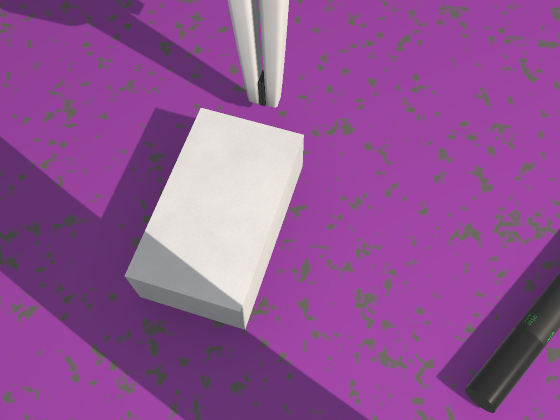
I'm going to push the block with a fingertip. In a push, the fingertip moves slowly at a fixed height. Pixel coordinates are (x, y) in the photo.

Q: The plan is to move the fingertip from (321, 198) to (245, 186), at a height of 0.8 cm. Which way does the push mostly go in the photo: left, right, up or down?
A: left

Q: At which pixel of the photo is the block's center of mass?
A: (222, 215)

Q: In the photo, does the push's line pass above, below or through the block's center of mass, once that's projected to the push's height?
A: Above it

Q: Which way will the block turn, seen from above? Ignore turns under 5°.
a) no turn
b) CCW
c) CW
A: b
